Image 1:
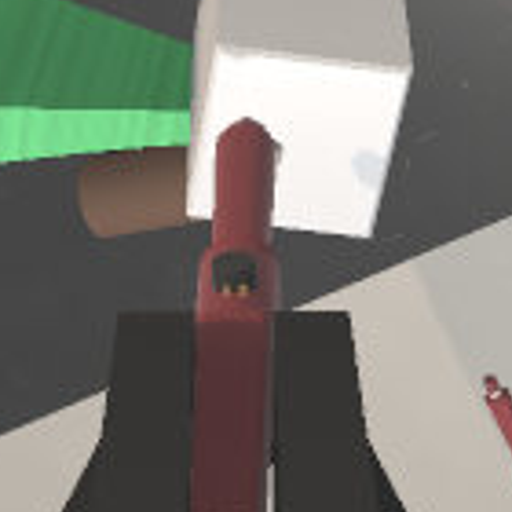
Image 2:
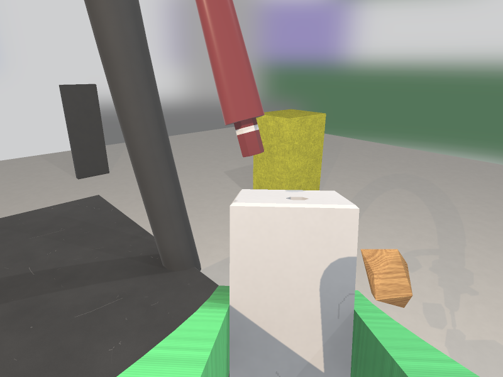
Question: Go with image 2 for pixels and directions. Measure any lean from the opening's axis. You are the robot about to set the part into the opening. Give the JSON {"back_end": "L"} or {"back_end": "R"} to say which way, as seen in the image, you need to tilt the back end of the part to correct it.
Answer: {"back_end": "R"}
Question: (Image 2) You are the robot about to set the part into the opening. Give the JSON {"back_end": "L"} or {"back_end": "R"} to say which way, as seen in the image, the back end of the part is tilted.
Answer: {"back_end": "L"}
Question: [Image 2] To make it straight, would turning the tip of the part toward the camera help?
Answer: Yes
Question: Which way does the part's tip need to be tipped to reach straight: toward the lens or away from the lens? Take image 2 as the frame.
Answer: Toward the lens, by 4°.
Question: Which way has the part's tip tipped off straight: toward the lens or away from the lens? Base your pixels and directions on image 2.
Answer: Away from the lens, by 4°.
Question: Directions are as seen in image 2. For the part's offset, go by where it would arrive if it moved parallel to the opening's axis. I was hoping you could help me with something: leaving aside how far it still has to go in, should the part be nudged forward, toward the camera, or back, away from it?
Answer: back
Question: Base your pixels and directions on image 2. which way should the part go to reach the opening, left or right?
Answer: right
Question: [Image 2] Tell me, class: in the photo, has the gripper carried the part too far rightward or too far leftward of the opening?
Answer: It has carried it too far leftward.
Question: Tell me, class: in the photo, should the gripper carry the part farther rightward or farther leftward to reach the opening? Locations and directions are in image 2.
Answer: It should carry it farther rightward.
